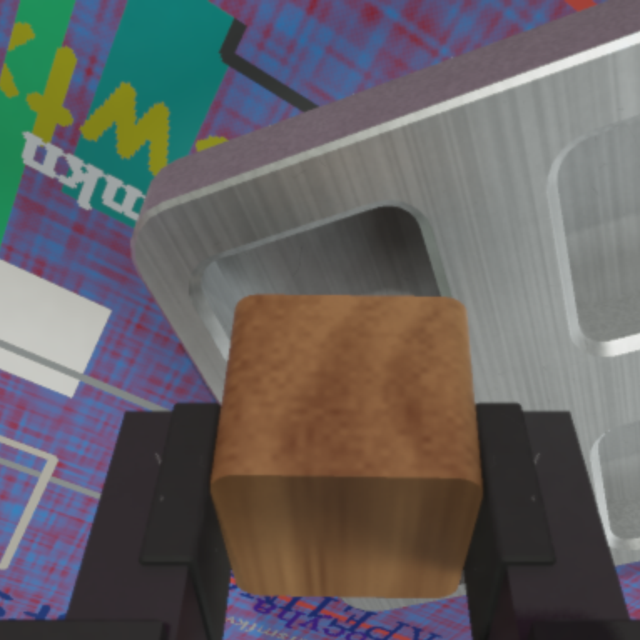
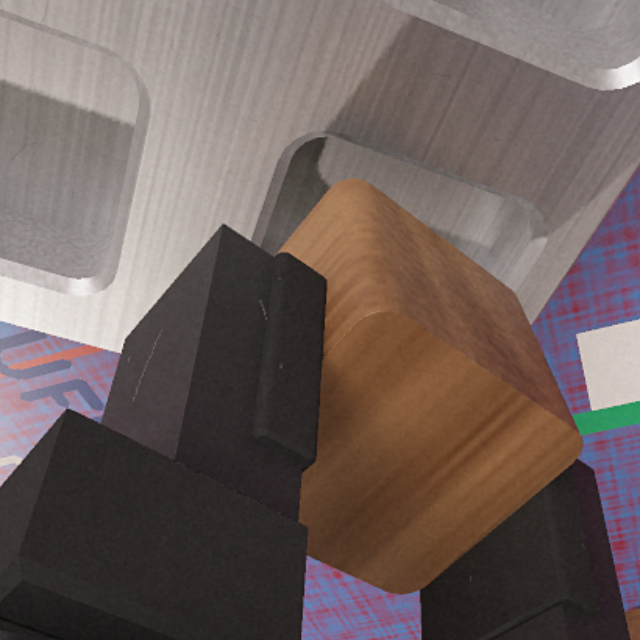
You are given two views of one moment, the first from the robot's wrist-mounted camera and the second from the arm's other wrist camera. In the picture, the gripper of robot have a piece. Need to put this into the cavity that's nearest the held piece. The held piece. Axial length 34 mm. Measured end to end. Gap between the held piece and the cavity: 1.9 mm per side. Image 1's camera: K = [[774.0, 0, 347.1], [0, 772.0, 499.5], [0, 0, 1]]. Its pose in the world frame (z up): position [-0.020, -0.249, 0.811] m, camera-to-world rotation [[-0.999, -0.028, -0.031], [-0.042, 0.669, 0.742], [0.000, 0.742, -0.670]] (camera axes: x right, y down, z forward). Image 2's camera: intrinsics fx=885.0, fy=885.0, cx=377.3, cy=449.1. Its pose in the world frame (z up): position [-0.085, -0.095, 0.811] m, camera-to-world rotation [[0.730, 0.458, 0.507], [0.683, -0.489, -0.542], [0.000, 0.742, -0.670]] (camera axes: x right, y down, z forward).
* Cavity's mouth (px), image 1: [336, 334]
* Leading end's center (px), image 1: [350, 375]
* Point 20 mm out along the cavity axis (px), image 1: [335, 403]
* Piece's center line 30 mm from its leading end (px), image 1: [347, 520]
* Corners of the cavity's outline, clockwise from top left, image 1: [187, 275], [411, 201], [467, 385], [278, 435]
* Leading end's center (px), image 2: [365, 326]
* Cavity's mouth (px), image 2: [381, 279]
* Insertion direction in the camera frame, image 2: [0.00, -0.74, 0.67]
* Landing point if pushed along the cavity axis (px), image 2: [366, 274]
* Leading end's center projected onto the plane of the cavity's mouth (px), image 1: [350, 330]

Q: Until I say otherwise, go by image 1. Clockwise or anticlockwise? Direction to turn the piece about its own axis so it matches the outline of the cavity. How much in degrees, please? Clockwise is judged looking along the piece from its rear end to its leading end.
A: Anticlockwise, 19 deg

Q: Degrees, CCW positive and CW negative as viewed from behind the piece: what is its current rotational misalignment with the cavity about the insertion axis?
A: -19°

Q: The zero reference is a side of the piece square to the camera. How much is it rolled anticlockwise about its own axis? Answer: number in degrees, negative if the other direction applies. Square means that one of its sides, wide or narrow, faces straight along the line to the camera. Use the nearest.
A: 1

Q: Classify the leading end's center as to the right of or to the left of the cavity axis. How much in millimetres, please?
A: Right, 2.6 mm

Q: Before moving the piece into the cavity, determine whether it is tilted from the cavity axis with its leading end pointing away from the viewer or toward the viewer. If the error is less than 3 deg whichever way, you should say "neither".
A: Toward

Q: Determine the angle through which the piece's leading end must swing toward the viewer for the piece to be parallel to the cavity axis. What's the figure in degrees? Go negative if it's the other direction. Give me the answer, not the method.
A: -10

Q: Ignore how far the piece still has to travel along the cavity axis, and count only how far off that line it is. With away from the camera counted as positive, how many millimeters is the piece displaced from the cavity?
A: -0.8 mm

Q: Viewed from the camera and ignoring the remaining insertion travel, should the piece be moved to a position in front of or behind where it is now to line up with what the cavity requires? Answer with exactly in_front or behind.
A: behind

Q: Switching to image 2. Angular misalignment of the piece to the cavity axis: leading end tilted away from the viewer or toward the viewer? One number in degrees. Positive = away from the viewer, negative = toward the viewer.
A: 7

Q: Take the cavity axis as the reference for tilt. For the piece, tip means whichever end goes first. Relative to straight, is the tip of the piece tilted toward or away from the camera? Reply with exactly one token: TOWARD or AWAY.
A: AWAY

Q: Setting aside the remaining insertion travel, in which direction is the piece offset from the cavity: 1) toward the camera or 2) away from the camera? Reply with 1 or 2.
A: 1

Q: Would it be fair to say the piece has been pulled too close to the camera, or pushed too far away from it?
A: pulled
